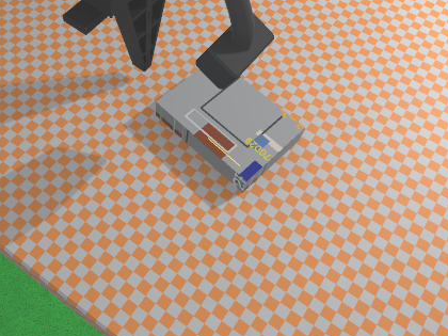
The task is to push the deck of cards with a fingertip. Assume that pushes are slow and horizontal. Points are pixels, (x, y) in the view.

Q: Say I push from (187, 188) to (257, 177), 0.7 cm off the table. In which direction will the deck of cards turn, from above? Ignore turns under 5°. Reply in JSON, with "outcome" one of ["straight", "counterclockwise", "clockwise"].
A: {"outcome": "counterclockwise"}
